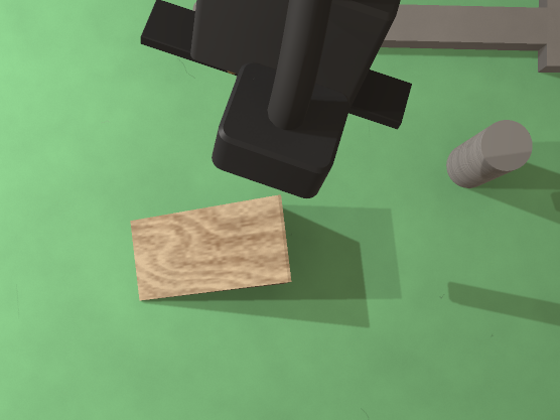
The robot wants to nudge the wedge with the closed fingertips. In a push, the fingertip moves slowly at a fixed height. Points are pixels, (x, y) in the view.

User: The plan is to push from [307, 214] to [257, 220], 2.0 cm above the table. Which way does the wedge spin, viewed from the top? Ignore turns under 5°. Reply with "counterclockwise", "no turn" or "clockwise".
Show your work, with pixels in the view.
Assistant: In the view, it goes mostly left.
The center of mass is at [229, 248].
The push's line passes above the center of mass.
Pushing left, above the center of mass, turns it counterclockwise.
Answer: counterclockwise
